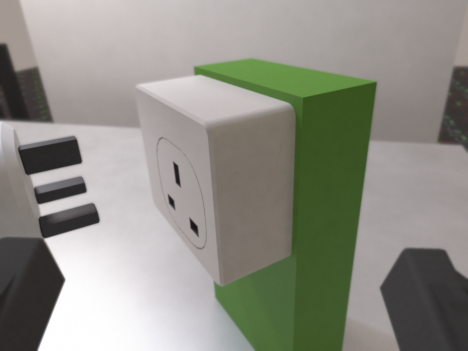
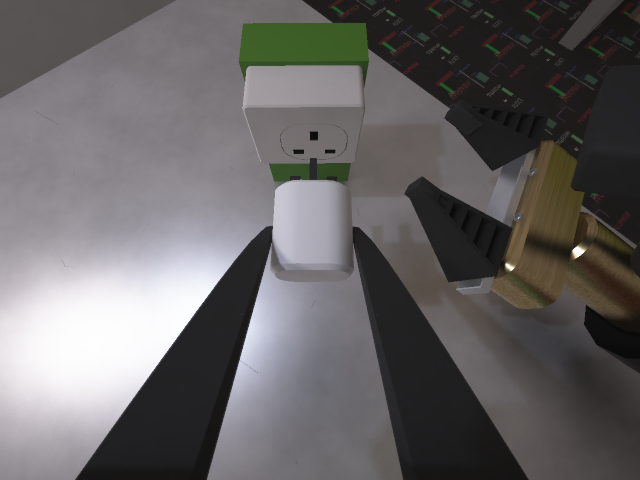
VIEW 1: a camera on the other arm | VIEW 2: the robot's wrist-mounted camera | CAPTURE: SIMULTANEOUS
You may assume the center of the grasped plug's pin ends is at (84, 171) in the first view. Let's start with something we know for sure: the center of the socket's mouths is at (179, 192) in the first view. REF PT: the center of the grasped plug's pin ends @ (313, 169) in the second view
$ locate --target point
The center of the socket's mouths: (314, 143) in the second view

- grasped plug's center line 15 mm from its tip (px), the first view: (32, 183)
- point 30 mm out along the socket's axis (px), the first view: (97, 217)
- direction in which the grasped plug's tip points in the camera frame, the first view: [0.87, -0.25, 0.43]
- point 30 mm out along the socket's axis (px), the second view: (314, 183)
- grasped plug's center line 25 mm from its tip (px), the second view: (313, 208)
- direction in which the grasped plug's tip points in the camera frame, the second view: [0.00, -0.94, 0.35]
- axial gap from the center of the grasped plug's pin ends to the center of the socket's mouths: 30.4 mm
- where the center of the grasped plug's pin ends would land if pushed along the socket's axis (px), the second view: (313, 125)
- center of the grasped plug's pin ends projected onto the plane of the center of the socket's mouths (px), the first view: (173, 149)
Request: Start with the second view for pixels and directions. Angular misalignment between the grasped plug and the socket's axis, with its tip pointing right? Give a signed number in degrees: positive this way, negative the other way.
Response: 1
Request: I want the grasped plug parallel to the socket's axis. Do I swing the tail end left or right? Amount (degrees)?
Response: 1 degree right
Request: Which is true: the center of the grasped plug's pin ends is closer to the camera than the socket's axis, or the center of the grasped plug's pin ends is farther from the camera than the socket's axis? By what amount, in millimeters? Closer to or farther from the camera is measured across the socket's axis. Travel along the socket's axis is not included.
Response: 17.5 mm closer
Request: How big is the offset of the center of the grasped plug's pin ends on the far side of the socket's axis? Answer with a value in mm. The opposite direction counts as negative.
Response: -17.5
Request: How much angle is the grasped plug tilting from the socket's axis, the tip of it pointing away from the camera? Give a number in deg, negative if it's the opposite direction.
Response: 1
